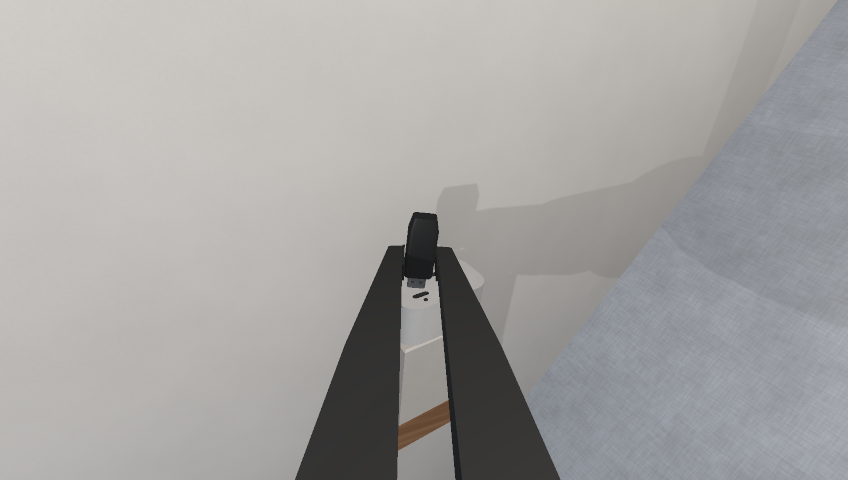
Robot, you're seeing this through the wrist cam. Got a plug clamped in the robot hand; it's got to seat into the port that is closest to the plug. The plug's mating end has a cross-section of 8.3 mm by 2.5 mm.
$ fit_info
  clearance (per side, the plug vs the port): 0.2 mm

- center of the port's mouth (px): (420, 294)
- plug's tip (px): (415, 286)
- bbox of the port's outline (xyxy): [412, 291, 428, 298]
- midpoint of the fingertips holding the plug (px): (419, 252)
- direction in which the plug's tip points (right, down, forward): [-0.12, 0.86, 0.49]
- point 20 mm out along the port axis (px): (424, 258)
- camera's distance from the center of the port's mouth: 20.4 cm
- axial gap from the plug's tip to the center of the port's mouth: 5.2 mm
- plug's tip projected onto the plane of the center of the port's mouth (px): (415, 295)
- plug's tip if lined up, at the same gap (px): (421, 285)
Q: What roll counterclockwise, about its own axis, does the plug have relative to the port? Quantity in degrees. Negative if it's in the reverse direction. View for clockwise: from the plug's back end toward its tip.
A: -32
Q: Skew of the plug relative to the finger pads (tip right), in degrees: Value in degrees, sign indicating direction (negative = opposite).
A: -4
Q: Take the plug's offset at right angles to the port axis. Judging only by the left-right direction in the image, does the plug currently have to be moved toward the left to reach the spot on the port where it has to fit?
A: No
